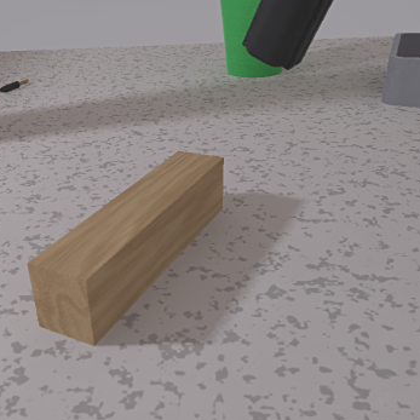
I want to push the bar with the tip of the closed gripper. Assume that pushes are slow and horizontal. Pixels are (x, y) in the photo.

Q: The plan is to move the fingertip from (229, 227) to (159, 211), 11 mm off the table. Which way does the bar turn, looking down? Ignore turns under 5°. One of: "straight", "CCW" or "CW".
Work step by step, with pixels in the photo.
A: In the photo, it goes mostly left.
The center of mass is at (144, 230). Projected to the push's height, it's at (144, 237).
The push's line passes above the center of mass.
Pushing left, above the center of mass, turns it counterclockwise.
Answer: CCW
